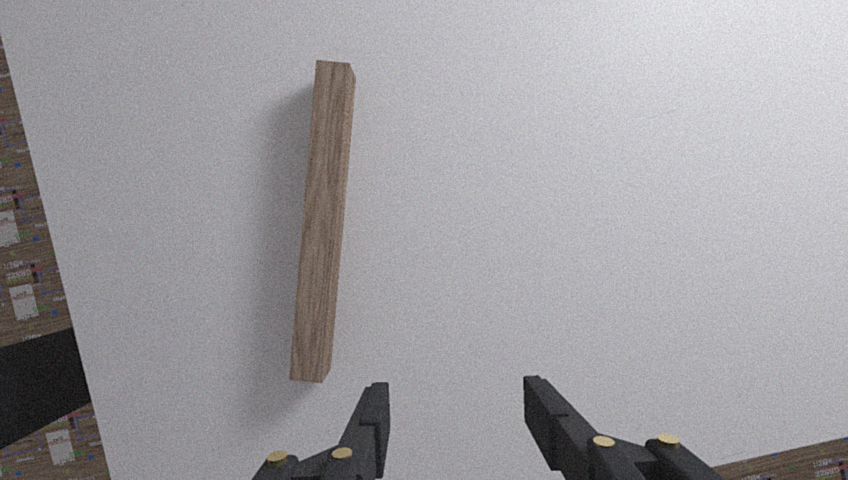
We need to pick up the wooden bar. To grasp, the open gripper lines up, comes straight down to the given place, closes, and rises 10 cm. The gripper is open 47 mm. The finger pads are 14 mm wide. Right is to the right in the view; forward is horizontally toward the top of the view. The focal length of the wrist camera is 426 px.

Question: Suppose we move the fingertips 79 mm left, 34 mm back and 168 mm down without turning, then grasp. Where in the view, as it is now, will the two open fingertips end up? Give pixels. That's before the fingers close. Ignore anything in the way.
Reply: (299, 357) and (362, 354)

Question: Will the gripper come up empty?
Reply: Yes
